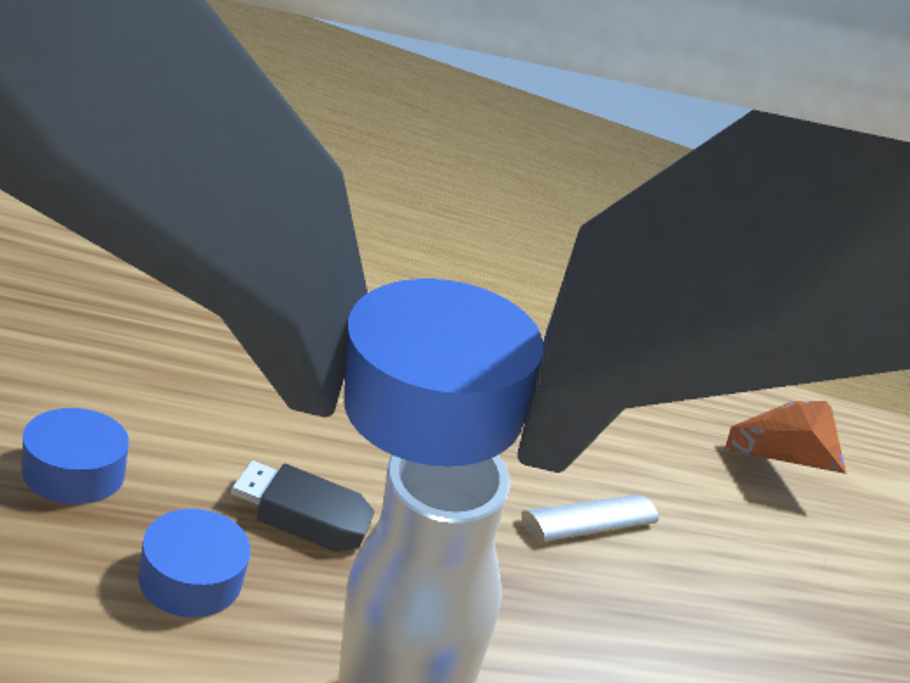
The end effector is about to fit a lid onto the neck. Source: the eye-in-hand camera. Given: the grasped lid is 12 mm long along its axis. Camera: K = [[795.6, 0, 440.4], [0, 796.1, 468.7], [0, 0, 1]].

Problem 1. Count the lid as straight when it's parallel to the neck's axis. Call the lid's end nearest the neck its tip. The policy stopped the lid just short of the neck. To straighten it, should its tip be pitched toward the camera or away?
Its tip should be pitched away from the camera.

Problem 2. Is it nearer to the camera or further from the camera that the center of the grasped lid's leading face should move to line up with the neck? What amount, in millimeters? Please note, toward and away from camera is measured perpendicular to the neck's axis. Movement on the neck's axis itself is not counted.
Further, 5 mm

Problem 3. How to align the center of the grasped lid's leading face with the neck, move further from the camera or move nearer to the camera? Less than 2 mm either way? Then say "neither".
Further
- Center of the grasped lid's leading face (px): (434, 404)
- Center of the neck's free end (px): (449, 472)
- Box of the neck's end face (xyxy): [390, 431, 508, 518]
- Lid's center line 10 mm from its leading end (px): (444, 346)
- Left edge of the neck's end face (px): (391, 461)
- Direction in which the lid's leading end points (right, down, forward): [-0.13, 0.72, 0.69]

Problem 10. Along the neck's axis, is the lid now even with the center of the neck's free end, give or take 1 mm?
No
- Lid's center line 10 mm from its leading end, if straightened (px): (444, 348)
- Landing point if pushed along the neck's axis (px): (419, 490)
